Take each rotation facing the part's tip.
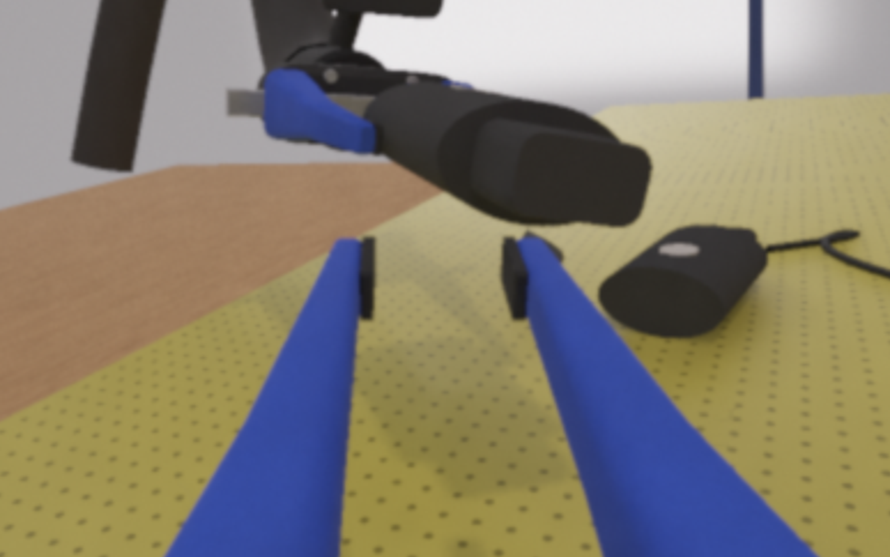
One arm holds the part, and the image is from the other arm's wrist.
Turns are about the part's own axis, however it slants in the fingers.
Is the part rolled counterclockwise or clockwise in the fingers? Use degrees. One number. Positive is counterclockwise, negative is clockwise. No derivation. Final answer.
-6
